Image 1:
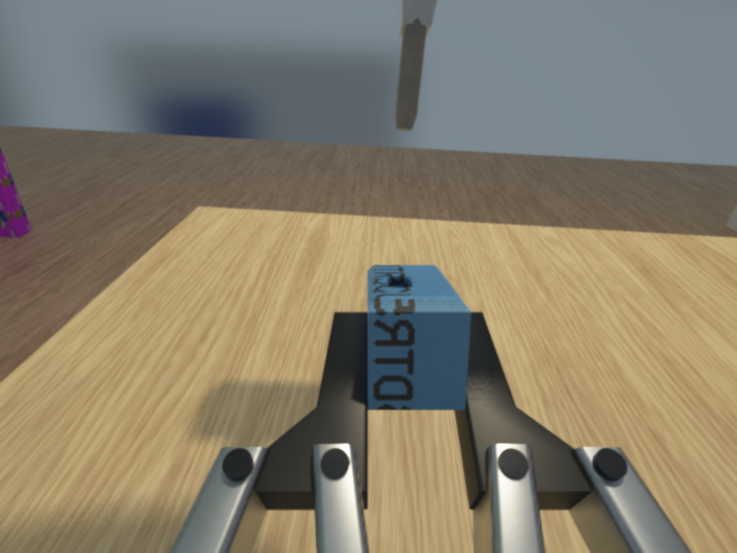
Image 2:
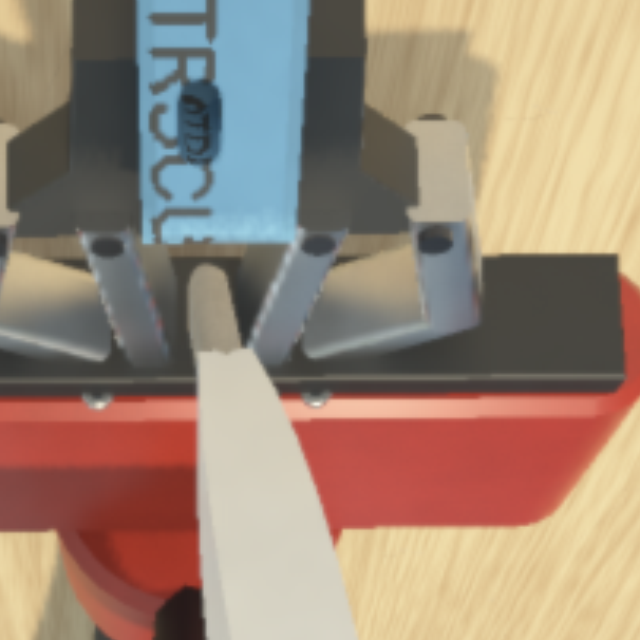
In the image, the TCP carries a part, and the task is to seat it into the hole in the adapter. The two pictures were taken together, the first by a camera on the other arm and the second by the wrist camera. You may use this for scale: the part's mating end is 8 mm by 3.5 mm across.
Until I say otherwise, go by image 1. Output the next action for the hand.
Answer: Swing the part's tail end 5.2° left and 2.2° to the far side, pivoting on its tip. Move the part 3.5 mm to the far side. Then slide it straight in.

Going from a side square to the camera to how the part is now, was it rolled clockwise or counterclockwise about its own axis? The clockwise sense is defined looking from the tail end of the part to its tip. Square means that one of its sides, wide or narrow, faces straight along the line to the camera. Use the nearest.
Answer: counterclockwise
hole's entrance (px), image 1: (399, 281)
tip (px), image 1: (403, 129)
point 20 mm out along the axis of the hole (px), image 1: (401, 177)
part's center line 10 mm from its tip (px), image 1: (410, 66)
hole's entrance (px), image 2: (199, 125)
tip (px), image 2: (205, 292)
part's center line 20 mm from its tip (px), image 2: (230, 420)
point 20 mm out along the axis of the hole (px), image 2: (203, 214)
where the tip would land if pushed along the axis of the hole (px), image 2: (199, 158)
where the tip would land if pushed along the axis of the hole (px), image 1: (400, 286)
